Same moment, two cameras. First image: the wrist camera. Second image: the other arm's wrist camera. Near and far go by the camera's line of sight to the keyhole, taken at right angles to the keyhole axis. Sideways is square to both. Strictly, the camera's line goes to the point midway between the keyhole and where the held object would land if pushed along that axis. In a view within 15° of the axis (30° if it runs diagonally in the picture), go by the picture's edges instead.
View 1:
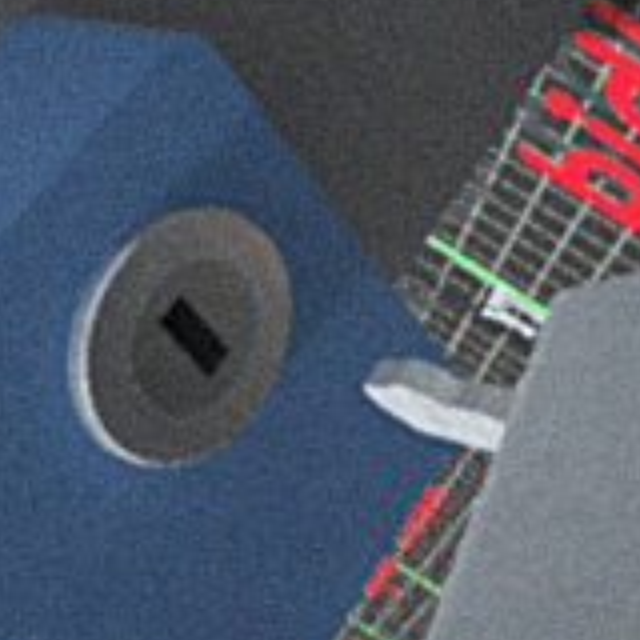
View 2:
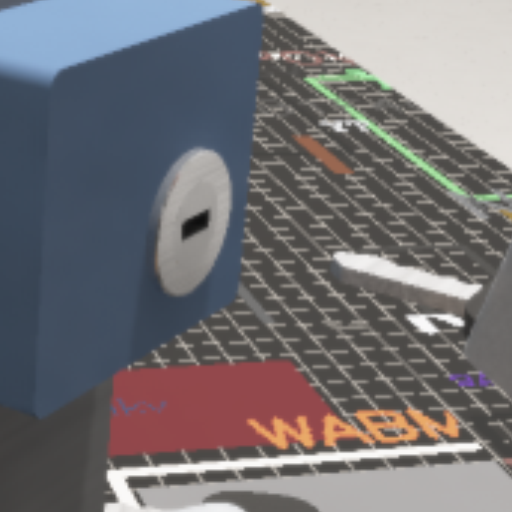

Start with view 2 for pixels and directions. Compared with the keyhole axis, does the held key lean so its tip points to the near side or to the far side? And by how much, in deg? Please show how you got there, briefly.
If it were straight, the held key would be seen about 68° from end-on
It's seen about 68° from end-on
Its rear end leans 68 - 68 = 0°
Answer: 0 degrees
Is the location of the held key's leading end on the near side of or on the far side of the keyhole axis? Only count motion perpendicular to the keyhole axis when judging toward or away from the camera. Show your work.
View 2: tip at (334, 261), keyhole at (195, 224)
View 1: tip at (378, 381), keyhole at (195, 336)
Let g be the gap along the axis, d the offset away from view 2's camera, and s the offset downward in view 2
s ≈ -0.1 mm
In view 2 it looks 21.7 mm out along the axis: 0.89 g + 0.45 d = 21.7
In view 1 it looks 15.1 mm out along the axis: 0.66 g - 0.52 d + 0.54 s = 15.1
Solving: g = 23.8 mm, d = 1.1 mm
Answer: Far side
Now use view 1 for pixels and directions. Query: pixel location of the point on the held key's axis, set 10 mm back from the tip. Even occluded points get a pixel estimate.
(468, 406)
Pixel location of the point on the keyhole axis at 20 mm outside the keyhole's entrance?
(349, 380)
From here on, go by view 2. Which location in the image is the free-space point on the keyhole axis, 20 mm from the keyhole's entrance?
(309, 255)
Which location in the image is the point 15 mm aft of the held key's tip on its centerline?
(427, 286)
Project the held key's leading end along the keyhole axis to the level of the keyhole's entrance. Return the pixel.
(198, 224)
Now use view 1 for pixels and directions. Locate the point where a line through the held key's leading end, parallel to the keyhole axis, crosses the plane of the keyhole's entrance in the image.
(191, 328)
